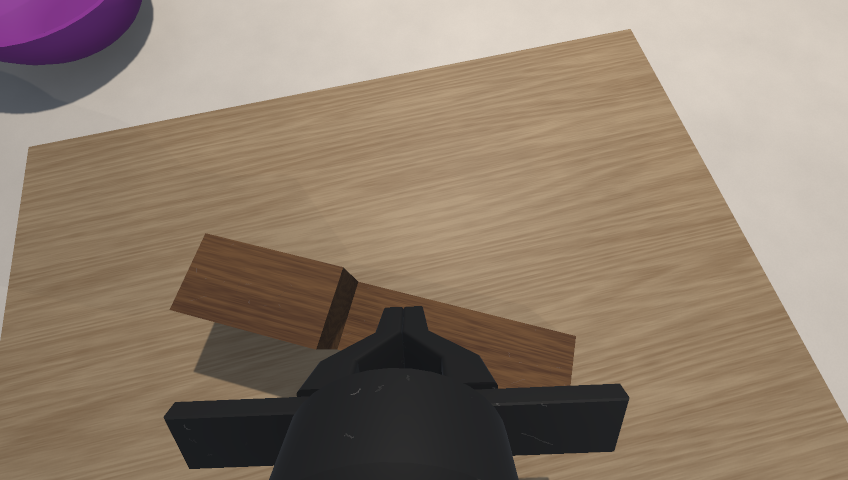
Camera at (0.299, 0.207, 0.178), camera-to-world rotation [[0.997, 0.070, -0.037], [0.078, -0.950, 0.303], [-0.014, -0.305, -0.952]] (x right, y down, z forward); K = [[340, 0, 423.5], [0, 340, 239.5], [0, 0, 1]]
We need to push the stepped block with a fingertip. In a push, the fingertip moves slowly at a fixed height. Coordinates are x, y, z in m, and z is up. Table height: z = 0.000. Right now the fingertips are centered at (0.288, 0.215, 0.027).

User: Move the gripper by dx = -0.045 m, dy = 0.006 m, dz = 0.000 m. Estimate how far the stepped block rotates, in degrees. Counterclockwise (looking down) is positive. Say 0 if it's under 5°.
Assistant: 0
